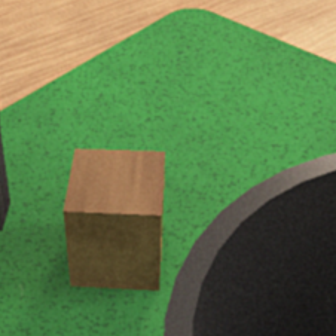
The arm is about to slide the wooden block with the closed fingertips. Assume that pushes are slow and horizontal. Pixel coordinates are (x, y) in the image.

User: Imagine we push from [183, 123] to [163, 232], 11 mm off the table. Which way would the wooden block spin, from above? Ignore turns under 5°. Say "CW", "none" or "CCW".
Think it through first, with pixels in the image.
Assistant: In the image, it goes mostly down.
The center of mass is at [117, 219]. Projected to the push's height, it's at [117, 232].
The push's line passes right of the center of mass.
Pushing down, right of the center of mass, turns it clockwise.
Answer: CW
